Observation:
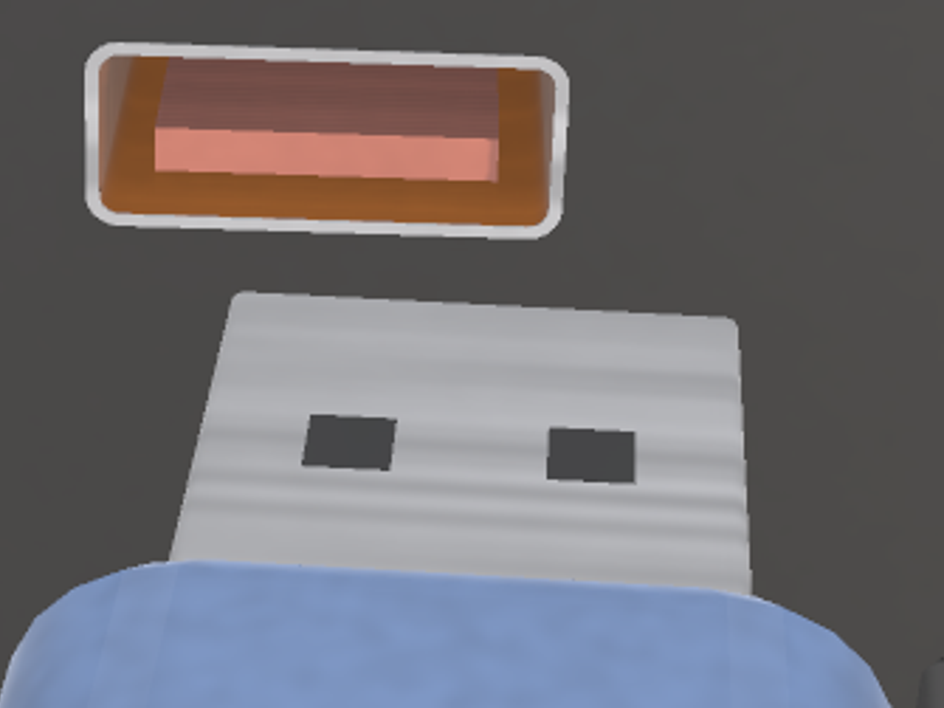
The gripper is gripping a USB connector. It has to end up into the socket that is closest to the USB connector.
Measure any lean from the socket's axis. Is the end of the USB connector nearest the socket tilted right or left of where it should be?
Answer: right

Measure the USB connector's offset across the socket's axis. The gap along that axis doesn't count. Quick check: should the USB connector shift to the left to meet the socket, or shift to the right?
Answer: It should shift to the left.

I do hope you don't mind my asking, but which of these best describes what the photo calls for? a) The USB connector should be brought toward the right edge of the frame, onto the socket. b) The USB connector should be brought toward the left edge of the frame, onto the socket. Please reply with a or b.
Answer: b

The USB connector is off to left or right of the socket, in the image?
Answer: Right
